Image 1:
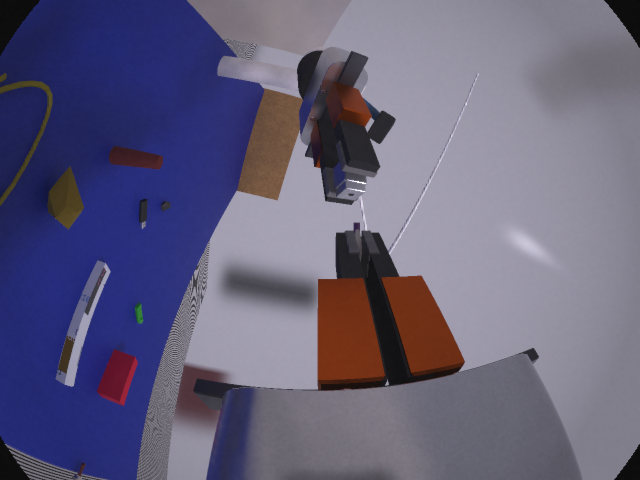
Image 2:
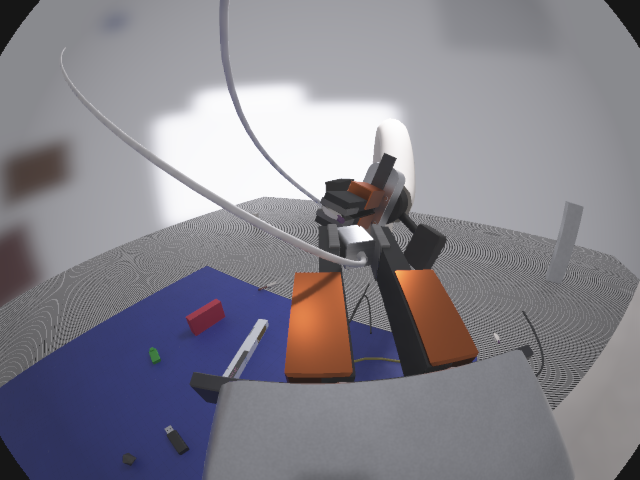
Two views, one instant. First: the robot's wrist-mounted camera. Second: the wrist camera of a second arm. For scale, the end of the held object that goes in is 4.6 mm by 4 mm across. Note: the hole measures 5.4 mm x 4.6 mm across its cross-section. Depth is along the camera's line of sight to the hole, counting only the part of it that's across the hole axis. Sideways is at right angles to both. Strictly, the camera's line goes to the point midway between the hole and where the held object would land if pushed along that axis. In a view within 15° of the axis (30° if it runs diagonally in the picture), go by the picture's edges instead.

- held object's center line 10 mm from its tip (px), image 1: (356, 237)
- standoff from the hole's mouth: 22.8 mm

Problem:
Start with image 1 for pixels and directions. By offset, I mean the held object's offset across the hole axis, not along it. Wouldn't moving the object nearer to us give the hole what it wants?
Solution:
No

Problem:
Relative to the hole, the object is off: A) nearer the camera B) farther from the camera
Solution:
A
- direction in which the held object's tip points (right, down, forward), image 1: [0.00, -1.00, 0.00]
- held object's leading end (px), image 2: (342, 221)

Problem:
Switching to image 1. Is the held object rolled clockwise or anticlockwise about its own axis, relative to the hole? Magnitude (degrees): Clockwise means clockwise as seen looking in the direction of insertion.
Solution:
Can't tell exactly from this view: probably between 2° anticlockwise and 43° anticlockwise. I'd look again from closer, or from another side.

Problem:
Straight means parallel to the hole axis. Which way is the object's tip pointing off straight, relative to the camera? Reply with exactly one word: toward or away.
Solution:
toward

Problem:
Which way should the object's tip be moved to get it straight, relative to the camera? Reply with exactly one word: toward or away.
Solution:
away
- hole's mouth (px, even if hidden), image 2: (345, 236)
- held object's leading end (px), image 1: (356, 222)
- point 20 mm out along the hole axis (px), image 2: (336, 224)
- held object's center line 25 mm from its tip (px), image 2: (327, 208)
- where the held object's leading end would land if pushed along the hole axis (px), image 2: (354, 235)
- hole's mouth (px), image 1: (350, 194)
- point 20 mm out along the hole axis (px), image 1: (352, 221)
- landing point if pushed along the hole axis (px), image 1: (354, 191)
